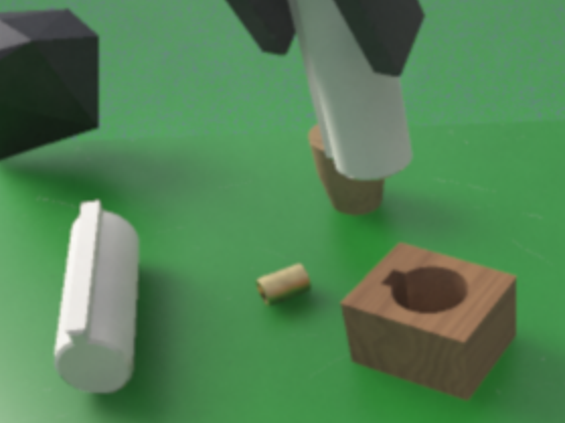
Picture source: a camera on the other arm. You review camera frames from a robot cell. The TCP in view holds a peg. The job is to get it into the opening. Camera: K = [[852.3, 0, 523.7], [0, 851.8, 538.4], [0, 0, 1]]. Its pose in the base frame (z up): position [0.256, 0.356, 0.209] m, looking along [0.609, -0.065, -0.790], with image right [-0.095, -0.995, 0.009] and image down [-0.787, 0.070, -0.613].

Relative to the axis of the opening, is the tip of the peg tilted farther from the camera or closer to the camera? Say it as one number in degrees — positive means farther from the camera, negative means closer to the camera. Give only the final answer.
-2

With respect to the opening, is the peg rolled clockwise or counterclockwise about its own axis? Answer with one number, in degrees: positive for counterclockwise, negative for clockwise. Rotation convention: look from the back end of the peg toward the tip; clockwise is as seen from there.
1

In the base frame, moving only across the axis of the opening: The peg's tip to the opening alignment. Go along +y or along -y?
-y

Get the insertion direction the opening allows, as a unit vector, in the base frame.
[0.00, 0.00, -1.00]

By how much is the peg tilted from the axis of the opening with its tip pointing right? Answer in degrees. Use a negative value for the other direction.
4

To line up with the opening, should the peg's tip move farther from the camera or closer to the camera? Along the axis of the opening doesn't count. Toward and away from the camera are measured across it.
Closer

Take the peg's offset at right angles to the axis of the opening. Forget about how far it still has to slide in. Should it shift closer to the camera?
Yes

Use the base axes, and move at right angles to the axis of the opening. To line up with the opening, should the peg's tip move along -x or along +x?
-x
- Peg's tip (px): (374, 163)
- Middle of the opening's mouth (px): (430, 289)
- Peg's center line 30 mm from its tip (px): (354, 61)
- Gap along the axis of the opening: 42.5 mm
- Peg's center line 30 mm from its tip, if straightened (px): (361, 62)
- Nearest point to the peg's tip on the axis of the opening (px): (419, 174)
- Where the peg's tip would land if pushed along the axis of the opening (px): (390, 278)
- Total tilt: 4°
